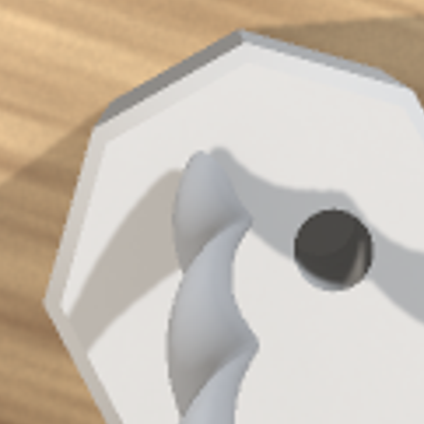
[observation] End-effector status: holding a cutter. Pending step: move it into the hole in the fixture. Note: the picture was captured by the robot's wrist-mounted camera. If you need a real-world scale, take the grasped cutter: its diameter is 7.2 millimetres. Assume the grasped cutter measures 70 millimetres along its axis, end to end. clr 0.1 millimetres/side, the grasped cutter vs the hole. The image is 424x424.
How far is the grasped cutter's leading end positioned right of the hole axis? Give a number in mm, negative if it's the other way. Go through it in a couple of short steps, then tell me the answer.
Leading end at (212, 183), hole at (333, 250)
Gap along the axis ≈ 1.3 mm
Pushed straight in, it lands at (212, 181)
Its miss has a component of 120.4 px left
Scale that way ≈ 10.71 px/mm
Offset = 120.4 / 10.71 = 11.2 mm
Final answer: -11.2
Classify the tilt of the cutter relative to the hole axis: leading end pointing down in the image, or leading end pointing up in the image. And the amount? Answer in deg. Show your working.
Leading end at (212, 183)
30 mm back along its center line: (212, 390)
If it were straight, that would be at (215, 243)
The difference has a component of 153.3 px down in the image
At about 14.12 px/mm, that's 153.3 / 14.12 = 10.9 mm
Its tail end leans asin(10.9 / 30) = 21° that way, so its leading end points up in the image
Final answer: up, 21°
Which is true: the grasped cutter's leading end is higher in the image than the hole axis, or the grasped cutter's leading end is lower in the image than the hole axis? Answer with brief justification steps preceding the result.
Leading end at (212, 183), hole at (333, 250)
Gap along the axis ≈ 1.3 mm
Pushed straight in, it lands at (212, 181)
Its miss has a component of 69.2 px up in the image
Scale that way ≈ 11.03 px/mm
Offset = 69.2 / 11.03 = 6.3 mm
Final answer: higher
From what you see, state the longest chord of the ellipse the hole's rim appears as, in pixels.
83 px
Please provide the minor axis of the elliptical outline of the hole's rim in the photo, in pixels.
79 px
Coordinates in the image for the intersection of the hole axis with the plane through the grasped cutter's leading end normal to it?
(334, 253)
